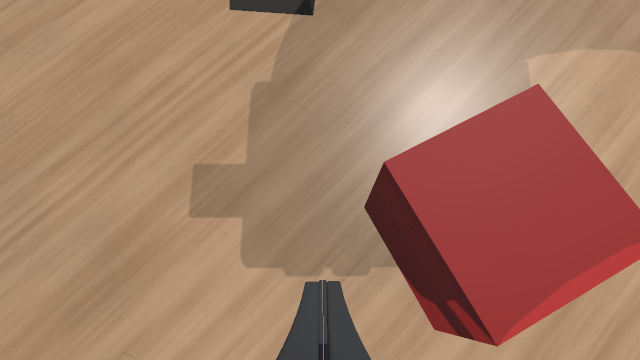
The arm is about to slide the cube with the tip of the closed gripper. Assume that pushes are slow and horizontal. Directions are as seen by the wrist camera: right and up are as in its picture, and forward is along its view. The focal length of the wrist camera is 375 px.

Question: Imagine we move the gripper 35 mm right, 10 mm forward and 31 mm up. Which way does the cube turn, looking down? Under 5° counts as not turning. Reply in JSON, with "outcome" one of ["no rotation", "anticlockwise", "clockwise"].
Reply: {"outcome": "clockwise"}

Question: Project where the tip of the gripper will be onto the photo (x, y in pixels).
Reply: [400, 215]
